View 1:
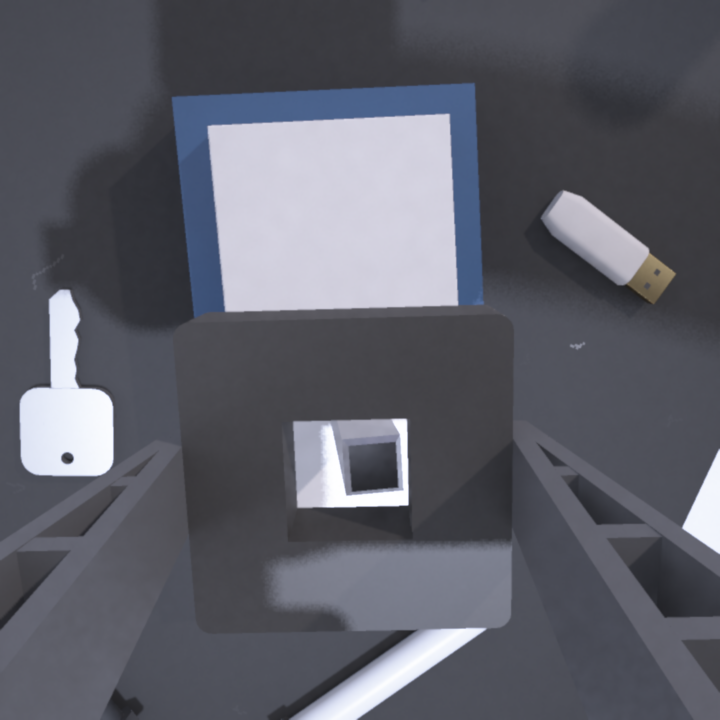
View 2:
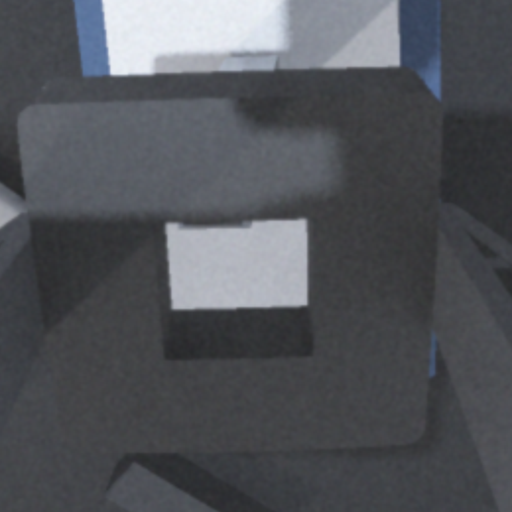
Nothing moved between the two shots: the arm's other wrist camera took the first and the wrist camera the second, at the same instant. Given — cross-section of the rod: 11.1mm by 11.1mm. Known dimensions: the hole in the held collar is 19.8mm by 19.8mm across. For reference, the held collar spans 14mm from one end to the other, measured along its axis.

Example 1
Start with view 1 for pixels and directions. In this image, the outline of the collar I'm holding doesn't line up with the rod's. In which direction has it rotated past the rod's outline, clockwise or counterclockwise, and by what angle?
Clockwise, 2.0°.
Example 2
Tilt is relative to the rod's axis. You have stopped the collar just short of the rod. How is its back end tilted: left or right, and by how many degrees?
Left, 6.7°
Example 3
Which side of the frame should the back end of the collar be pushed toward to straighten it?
Right
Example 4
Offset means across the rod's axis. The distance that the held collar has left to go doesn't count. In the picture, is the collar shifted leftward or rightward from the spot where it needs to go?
It's shifted leftward.
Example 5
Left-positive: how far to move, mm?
-3 mm
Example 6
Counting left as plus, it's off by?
3 mm
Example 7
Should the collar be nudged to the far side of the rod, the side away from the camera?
Yes
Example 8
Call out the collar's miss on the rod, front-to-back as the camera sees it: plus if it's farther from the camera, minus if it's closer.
-6 mm
